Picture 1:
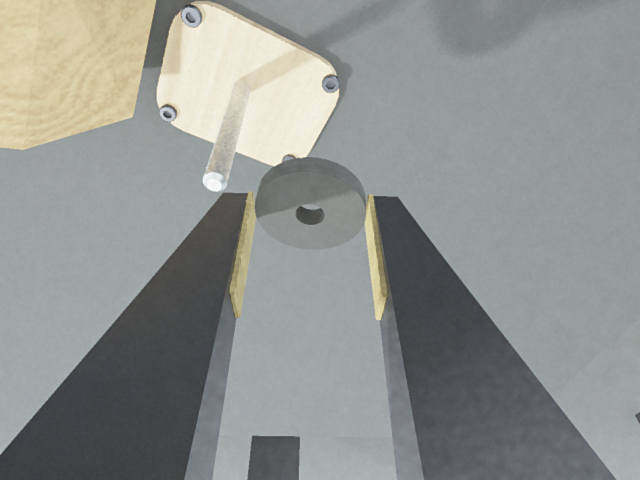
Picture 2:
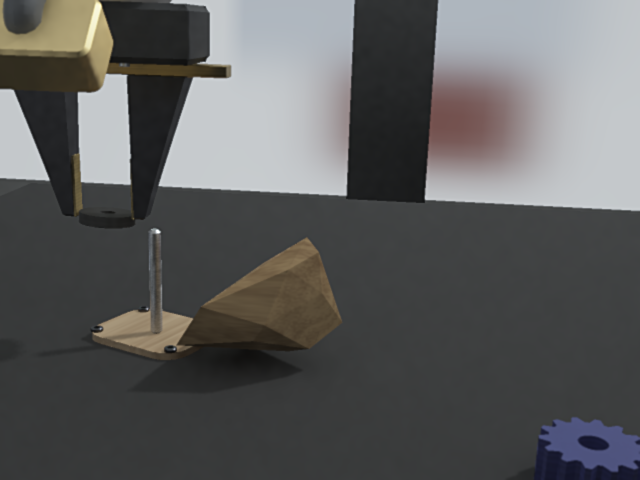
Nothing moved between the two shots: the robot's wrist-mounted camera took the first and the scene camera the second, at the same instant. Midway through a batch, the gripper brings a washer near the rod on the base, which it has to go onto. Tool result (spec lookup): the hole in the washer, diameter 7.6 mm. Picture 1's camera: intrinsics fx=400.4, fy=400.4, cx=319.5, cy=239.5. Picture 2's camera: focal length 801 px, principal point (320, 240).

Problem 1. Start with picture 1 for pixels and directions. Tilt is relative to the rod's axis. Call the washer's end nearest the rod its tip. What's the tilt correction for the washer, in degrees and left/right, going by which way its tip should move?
3° left
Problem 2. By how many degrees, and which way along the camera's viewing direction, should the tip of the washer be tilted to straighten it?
5° away from the camera
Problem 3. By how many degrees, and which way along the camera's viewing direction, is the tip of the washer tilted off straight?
5° toward the camera
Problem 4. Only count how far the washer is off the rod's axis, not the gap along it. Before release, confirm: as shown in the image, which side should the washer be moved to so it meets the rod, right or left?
Left
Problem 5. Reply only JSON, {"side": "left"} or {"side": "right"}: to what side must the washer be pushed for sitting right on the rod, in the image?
{"side": "left"}
